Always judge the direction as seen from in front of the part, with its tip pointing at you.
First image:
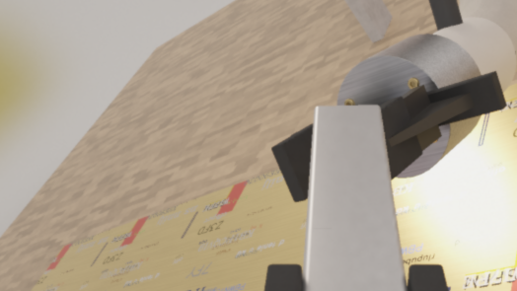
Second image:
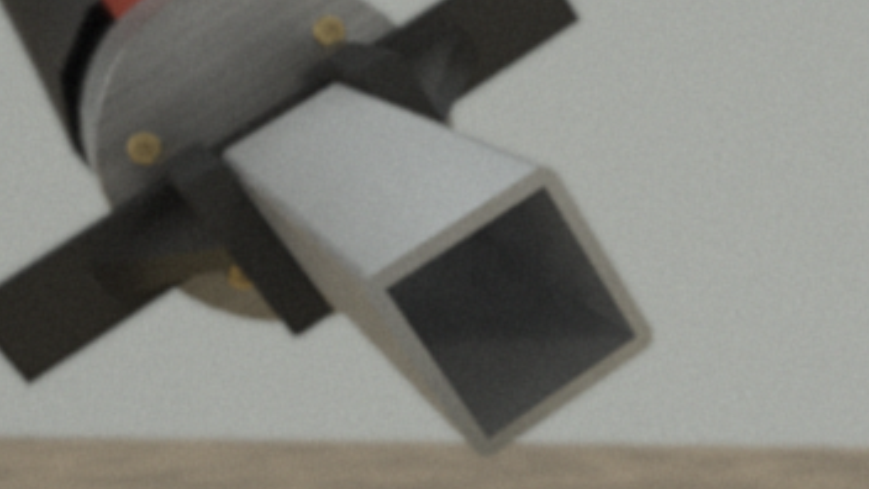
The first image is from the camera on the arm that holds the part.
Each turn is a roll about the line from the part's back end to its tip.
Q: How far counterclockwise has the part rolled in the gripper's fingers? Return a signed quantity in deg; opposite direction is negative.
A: -1.4
